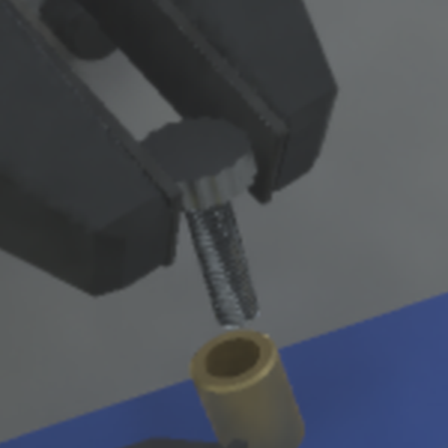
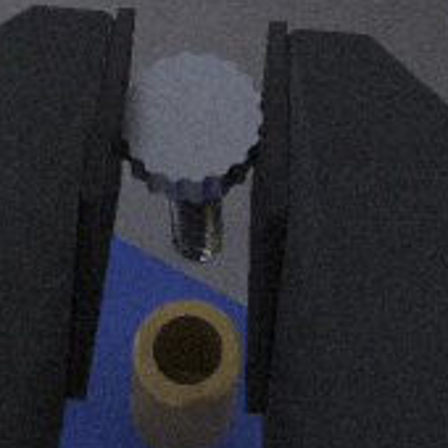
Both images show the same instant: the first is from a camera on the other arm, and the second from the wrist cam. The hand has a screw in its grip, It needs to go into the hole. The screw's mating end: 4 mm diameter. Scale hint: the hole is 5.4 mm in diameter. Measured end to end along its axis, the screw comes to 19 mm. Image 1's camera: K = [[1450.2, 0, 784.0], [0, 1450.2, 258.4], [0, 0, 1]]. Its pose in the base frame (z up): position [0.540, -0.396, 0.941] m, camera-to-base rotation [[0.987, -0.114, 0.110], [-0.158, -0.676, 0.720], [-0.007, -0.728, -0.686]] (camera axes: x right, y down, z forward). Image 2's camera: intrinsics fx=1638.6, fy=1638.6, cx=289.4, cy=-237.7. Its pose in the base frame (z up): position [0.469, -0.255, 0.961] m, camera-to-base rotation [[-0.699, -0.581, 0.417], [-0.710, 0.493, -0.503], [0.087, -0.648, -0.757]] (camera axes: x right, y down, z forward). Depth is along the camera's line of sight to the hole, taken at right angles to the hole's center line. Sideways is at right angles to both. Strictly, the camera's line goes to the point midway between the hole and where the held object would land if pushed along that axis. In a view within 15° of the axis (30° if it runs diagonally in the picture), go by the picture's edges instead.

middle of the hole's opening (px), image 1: (232, 357)
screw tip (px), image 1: (237, 314)
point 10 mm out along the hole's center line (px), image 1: (203, 285)
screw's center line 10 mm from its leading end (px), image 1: (214, 231)
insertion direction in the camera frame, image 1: [0.01, 0.73, 0.69]
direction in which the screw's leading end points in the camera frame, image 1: [-0.03, 0.76, 0.64]
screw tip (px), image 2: (198, 239)
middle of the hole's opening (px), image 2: (187, 349)
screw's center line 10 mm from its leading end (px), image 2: (194, 178)
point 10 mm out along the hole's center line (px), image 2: (193, 297)
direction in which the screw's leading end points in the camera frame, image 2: [-0.02, 0.65, 0.76]
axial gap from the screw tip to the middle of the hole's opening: 9.1 mm
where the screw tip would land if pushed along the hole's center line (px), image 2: (193, 289)
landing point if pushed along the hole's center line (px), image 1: (262, 380)
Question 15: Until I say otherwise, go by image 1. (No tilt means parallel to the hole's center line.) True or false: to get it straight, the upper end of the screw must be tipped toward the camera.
True
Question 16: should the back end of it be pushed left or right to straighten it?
left
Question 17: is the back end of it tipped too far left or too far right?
right
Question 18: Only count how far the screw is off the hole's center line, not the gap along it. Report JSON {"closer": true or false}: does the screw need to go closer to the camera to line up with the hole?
{"closer": false}
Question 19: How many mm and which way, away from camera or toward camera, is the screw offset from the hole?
4.4 mm toward the camera.
